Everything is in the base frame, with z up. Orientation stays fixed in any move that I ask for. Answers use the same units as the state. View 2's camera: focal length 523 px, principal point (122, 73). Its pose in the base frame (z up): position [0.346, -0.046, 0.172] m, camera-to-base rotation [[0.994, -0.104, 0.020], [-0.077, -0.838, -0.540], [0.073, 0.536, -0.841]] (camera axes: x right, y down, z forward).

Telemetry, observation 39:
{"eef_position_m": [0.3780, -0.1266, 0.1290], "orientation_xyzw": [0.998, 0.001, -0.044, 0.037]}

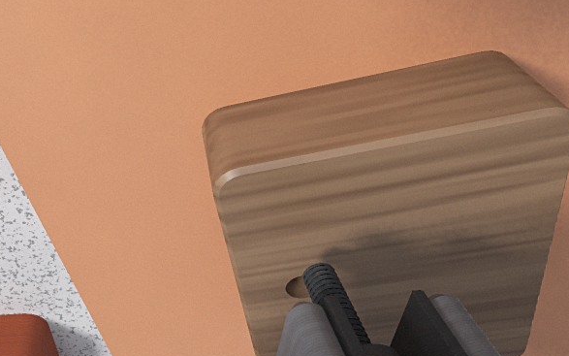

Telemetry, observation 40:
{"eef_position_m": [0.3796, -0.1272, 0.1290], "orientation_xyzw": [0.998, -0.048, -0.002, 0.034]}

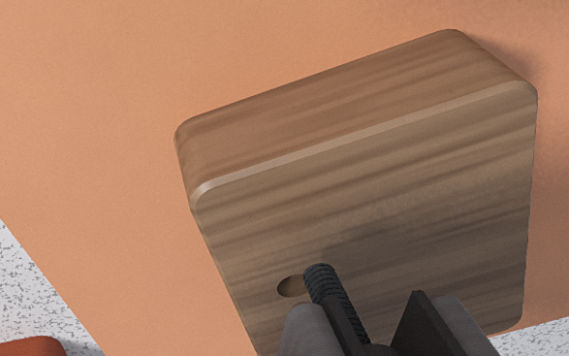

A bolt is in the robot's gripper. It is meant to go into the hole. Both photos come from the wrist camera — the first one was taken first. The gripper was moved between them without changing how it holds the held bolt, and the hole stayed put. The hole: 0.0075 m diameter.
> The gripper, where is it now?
[0.3796, -0.1272, 0.1290]
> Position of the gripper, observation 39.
[0.3780, -0.1266, 0.1290]
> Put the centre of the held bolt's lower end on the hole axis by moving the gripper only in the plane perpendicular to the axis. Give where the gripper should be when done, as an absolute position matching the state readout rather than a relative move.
[0.3787, -0.1388, 0.1290]
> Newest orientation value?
[0.998, -0.048, -0.002, 0.034]
